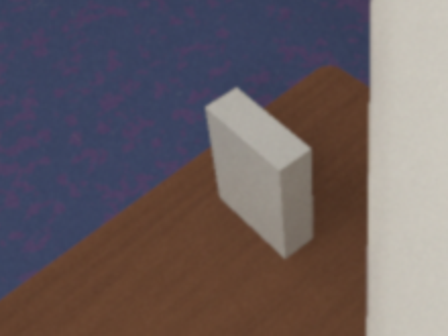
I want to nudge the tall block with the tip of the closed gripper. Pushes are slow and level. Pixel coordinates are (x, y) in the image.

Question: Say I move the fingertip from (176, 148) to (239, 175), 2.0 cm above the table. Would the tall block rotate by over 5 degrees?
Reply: No.
